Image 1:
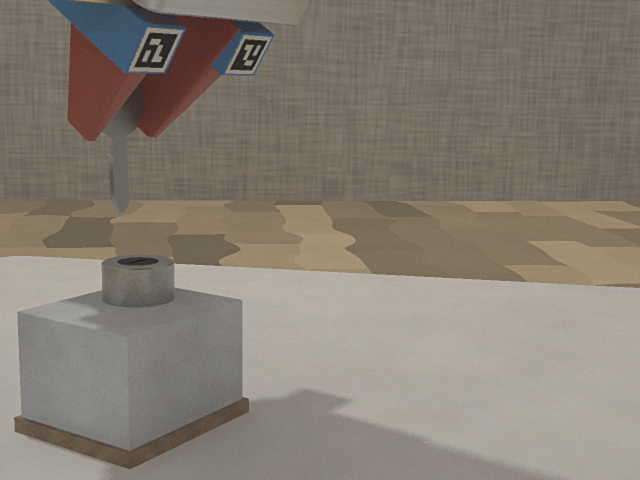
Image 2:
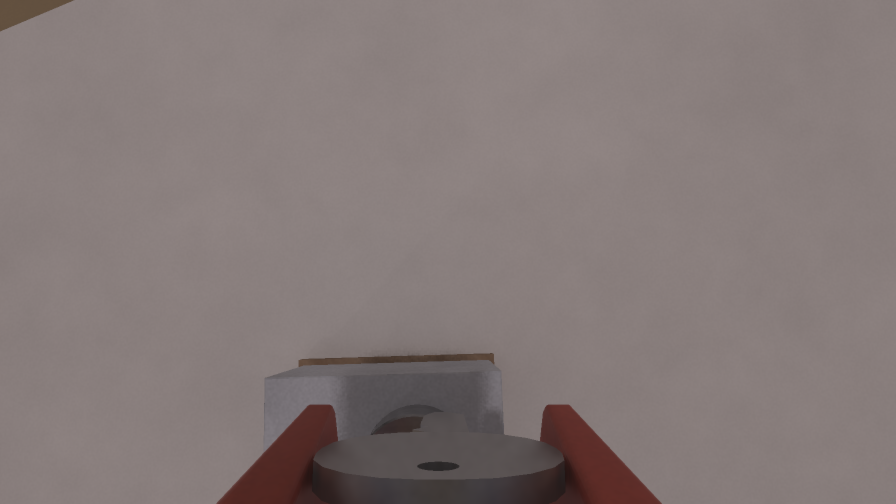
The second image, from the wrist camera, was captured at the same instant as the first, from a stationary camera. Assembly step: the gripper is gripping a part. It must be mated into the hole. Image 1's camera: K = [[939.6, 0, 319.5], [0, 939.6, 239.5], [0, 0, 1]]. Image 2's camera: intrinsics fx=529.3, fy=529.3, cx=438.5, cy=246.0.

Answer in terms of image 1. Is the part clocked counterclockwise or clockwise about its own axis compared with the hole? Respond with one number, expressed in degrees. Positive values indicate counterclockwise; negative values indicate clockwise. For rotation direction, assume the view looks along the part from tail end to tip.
-2
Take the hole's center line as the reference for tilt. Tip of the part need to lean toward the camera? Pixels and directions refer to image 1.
No
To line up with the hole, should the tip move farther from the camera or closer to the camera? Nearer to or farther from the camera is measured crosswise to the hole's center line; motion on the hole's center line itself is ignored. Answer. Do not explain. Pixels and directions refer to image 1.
closer
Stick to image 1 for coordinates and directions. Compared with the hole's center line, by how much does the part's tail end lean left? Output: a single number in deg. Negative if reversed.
2
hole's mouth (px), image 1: [138, 261]
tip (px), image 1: [119, 212]
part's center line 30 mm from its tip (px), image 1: [115, 126]
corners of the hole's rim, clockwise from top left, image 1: [126, 263], [144, 259], [149, 259], [131, 263]
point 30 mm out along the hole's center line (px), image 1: [136, 174]
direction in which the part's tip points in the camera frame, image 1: [0.02, 0.99, 0.15]
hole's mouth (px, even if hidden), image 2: [414, 475]
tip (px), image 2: [440, 417]
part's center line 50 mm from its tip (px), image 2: [438, 489]
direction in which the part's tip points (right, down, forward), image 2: [0.01, 0.19, 0.98]
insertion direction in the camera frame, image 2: [0.01, 0.14, 0.99]
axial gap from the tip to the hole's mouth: 15 mm
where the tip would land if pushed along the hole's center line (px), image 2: [441, 405]
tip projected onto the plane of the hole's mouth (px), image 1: [120, 253]
